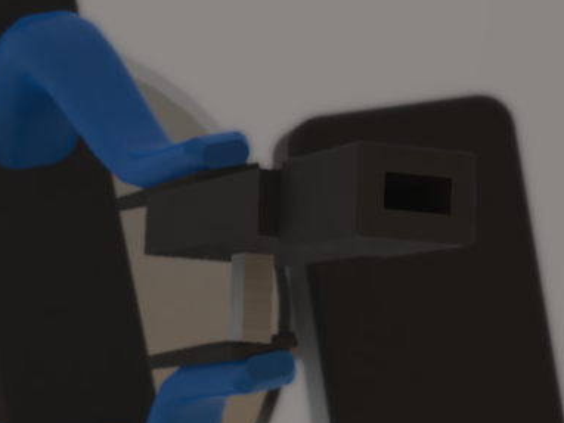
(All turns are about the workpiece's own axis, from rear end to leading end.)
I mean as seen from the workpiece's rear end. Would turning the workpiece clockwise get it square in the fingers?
Yes
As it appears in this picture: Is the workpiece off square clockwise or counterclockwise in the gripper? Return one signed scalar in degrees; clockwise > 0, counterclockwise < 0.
15
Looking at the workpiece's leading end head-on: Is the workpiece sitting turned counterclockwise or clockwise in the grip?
Clockwise
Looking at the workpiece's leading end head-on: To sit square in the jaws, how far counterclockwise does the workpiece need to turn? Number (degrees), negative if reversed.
15
